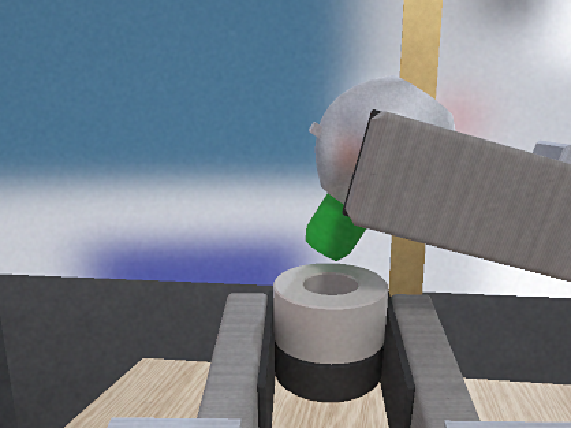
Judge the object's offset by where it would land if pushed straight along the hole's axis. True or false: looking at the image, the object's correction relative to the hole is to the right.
True

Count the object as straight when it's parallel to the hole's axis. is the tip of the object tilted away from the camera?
no

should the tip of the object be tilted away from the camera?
yes

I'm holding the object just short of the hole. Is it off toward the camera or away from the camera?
It's off away from the camera.

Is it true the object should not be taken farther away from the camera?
Yes

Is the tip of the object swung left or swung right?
It's swung left.

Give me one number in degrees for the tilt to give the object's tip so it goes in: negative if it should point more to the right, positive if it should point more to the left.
-31°

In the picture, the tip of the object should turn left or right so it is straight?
right
